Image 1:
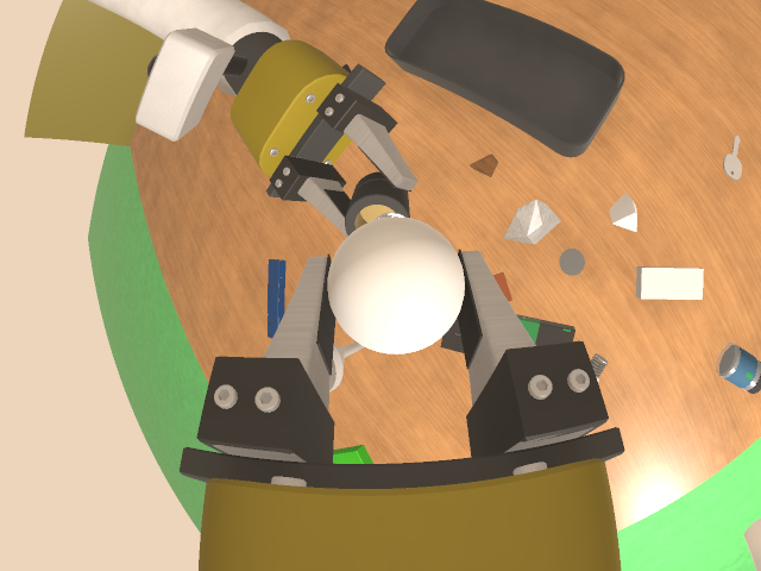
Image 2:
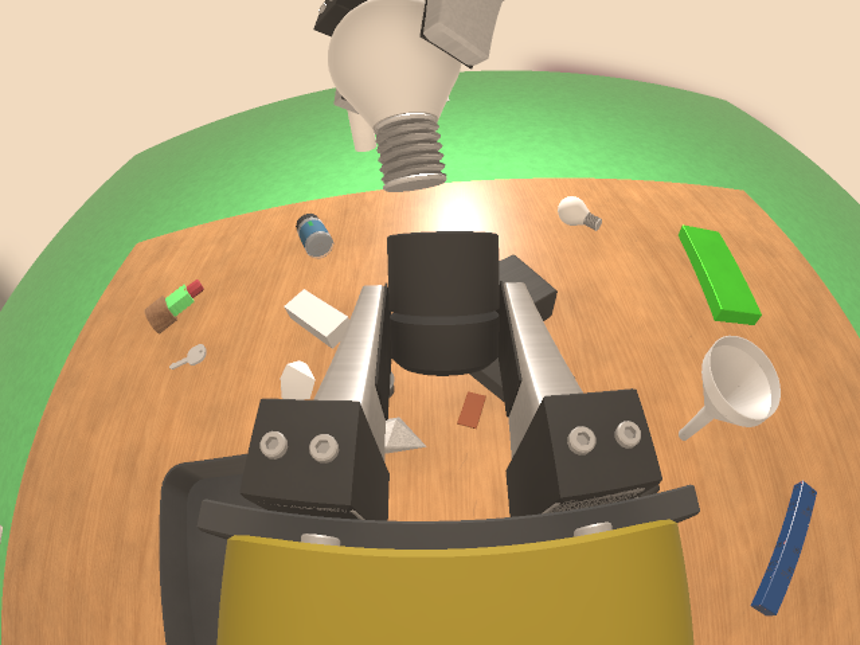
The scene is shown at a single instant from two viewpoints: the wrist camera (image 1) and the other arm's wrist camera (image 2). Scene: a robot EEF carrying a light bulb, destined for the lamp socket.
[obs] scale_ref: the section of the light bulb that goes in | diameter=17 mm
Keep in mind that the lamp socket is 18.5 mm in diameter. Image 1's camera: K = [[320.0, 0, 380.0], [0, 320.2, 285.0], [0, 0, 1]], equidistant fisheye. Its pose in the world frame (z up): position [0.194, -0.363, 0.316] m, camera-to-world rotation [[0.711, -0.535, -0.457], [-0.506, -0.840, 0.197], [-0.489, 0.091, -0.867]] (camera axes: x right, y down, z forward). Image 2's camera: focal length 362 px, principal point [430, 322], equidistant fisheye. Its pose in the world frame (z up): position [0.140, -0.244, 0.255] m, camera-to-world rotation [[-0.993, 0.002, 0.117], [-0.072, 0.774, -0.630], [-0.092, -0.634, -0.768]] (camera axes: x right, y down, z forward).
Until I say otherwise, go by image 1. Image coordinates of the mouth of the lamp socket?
[377, 225]

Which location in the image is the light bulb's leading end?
[391, 232]

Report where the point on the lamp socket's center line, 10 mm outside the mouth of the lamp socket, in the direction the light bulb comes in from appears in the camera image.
[375, 236]

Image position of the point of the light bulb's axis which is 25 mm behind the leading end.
[394, 262]

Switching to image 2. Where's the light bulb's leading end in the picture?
[415, 185]

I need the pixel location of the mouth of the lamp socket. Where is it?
[442, 234]

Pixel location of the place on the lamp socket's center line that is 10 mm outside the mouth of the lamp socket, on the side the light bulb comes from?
[441, 195]

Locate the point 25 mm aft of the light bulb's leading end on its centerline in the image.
[401, 97]

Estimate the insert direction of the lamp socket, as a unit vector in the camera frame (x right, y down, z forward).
[0.02, 0.98, 0.18]

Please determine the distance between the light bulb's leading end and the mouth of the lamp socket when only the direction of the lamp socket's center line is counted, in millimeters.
13.0

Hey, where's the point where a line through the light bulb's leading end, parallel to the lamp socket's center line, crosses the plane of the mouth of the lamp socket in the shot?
[416, 236]

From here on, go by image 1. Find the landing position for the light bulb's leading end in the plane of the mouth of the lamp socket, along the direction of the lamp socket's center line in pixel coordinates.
[391, 217]

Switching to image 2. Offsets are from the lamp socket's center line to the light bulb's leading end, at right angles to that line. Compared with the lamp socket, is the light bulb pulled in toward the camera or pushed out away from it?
Pushed out

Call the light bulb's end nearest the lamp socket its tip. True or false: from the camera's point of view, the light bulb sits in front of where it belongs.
False

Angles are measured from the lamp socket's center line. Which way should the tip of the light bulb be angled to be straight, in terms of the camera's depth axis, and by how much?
Toward the camera, 2°

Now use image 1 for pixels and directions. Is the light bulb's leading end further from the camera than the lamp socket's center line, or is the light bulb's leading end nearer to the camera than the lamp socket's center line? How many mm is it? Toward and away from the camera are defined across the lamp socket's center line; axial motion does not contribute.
4.0 mm nearer
